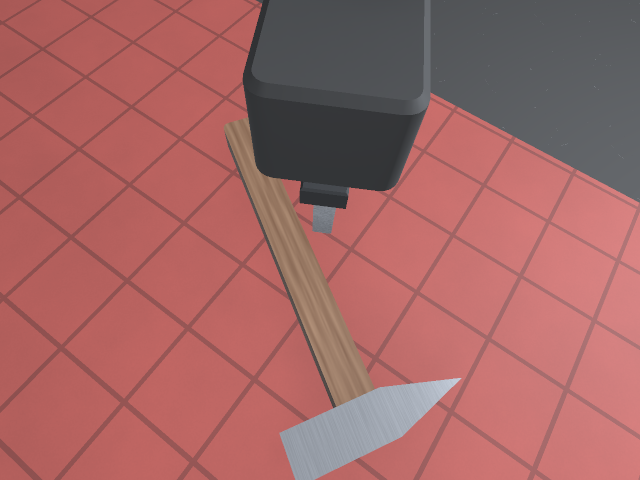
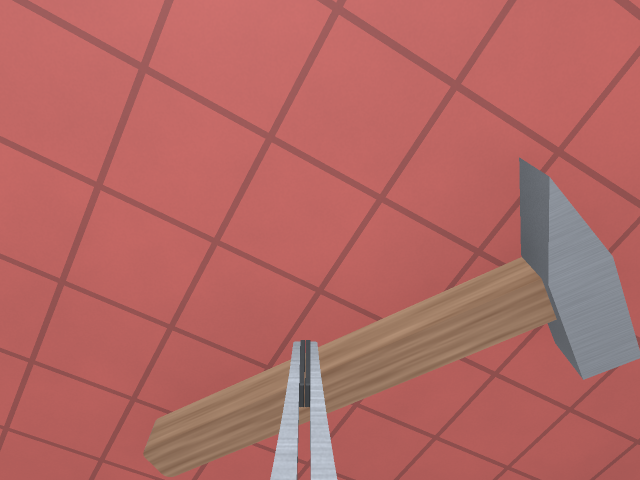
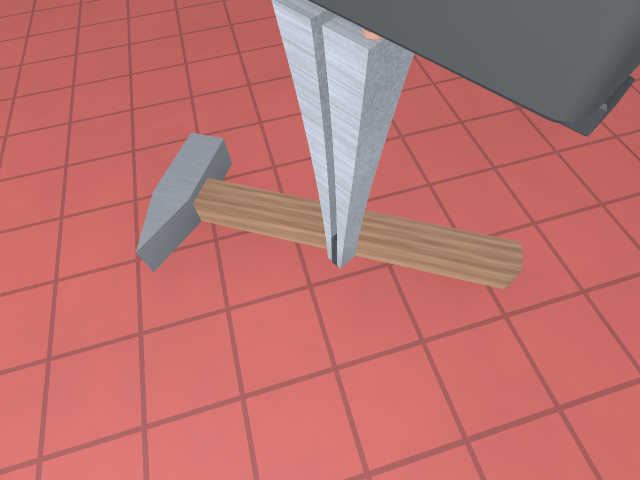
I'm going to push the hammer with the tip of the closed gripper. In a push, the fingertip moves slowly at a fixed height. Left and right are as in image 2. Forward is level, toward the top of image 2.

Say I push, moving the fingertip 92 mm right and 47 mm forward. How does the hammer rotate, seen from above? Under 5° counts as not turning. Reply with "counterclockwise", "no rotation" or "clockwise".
clockwise

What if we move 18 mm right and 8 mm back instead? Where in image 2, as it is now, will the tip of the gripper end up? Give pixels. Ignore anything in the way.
[353, 366]

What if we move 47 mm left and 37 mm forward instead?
[158, 262]

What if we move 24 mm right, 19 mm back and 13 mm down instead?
[364, 365]

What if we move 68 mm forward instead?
[302, 167]
